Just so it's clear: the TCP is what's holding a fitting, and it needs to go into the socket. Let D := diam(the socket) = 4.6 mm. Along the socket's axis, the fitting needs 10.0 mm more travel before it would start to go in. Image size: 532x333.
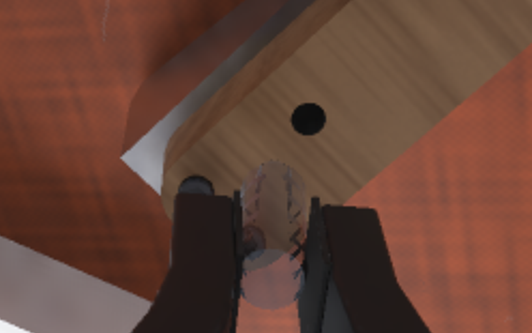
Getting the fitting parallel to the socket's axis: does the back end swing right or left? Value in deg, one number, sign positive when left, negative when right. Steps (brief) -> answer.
Leading end at (274, 175)
20 mm back along its center line: (271, 246)
If it were straight, that would be at (282, 247)
The difference has a component of 10.6 px left
At about 9.19 px/mm, that's 10.6 / 9.19 = 1.2 mm
Its back end leans asin(1.2 / 20) = 3° that way, so its leading end points right
Final answer: -3

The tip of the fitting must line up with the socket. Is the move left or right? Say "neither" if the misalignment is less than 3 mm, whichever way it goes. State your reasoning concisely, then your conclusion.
Leading end at (274, 175), socket at (308, 119)
Gap along the axis ≈ 10.0 mm
Pushed straight in, it lands at (270, 145)
Its miss has a component of 41.4 px left
Scale that way ≈ 7.71 px/mm
Offset = 41.4 / 7.71 = 5.4 mm
Final answer: Right

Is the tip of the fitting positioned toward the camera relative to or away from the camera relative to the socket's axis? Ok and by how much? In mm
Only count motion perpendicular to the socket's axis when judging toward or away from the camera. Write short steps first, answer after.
Leading end at (274, 175), socket at (308, 119)
Gap along the axis ≈ 10.0 mm
Pushed straight in, it lands at (270, 145)
Its miss has a component of 20.0 px away from the camera
Scale that way ≈ 7.2 px/mm
Offset = 20.0 / 7.2 = 2.8 mm
Final answer: Away, 2.8 mm

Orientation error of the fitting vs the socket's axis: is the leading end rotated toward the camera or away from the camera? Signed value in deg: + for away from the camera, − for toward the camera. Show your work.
If it were straight, the fitting would be seen about 23° from end-on
It's seen about 23° from end-on
Its back end leans 23 - 23 = 0°
Final answer: 0

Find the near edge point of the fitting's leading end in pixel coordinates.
(271, 159)

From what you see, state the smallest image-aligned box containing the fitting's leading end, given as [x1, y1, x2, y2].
[256, 159, 291, 191]

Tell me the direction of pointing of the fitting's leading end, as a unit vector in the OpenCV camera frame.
[0.05, -0.43, 0.90]

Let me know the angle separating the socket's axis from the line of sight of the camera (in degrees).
21°
